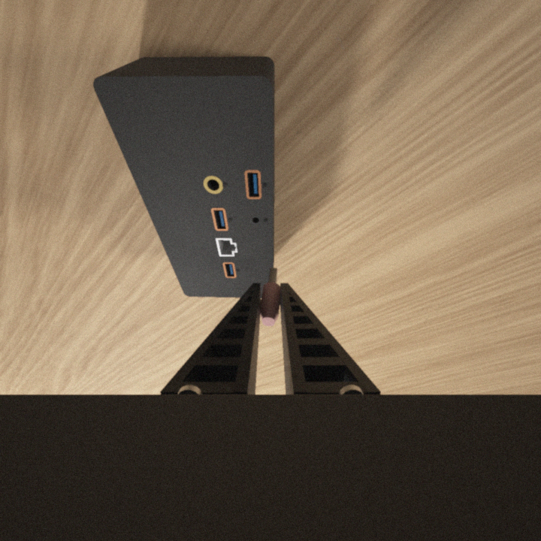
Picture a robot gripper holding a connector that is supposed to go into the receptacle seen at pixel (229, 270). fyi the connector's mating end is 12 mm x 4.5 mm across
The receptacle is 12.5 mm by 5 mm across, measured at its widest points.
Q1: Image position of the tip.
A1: (273,274)
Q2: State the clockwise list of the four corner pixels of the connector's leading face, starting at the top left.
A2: (270,267), (277,267), (277,280), (270,280)
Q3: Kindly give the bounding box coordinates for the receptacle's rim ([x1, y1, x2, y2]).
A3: [224, 263, 234, 276]
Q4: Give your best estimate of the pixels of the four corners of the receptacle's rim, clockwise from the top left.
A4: (224,263), (232,263), (234,276), (227,276)
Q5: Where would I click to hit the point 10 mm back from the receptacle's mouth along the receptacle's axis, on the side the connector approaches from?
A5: (227,282)
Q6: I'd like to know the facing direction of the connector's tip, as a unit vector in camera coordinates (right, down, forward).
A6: [0.09, -0.74, 0.66]
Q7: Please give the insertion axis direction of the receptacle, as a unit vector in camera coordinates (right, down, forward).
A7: [0.03, -0.74, 0.67]
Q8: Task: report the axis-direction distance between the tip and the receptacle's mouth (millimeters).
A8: 7.7 mm
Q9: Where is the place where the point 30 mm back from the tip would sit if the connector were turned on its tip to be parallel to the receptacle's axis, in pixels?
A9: (272,316)
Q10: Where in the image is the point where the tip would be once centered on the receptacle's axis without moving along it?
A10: (228,279)
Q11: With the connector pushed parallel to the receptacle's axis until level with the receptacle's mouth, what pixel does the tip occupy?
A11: (274,265)
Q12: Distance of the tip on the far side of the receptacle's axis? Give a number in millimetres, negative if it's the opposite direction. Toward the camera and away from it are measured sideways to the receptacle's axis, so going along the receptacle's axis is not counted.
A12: -9.8
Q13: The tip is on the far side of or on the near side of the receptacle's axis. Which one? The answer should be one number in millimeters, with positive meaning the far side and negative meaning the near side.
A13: -9.8
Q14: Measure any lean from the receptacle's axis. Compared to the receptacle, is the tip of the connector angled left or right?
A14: Right.
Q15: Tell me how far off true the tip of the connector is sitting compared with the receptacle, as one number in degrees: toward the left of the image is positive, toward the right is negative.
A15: -3°
